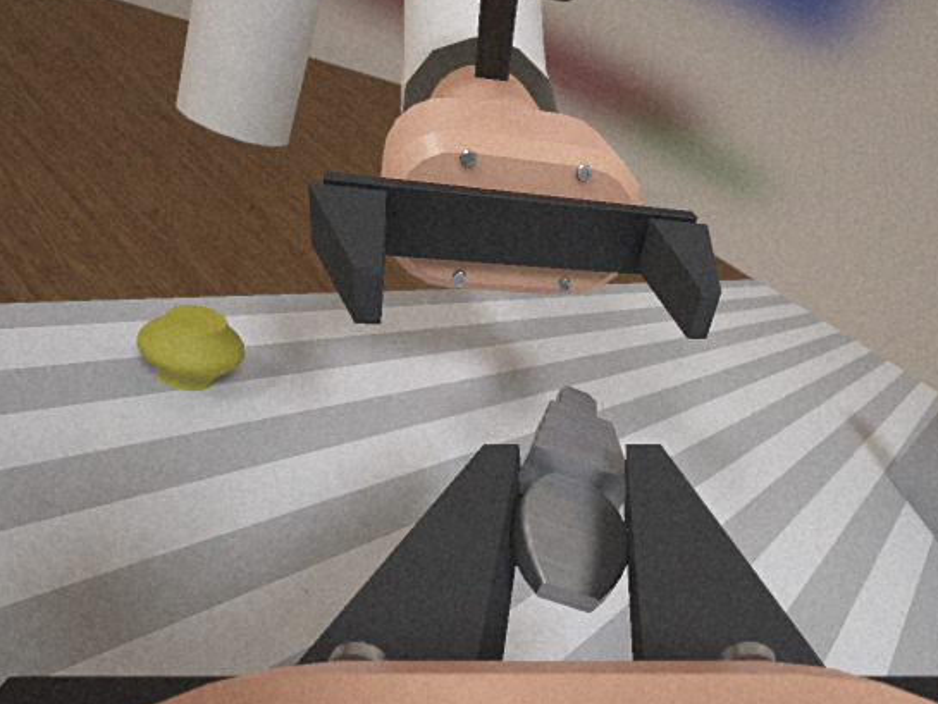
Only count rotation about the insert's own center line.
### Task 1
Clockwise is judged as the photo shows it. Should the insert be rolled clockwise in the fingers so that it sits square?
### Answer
No
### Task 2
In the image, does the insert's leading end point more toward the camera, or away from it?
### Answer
Away
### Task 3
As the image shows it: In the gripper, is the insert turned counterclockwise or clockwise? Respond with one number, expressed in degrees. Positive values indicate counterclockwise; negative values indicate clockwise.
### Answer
-25
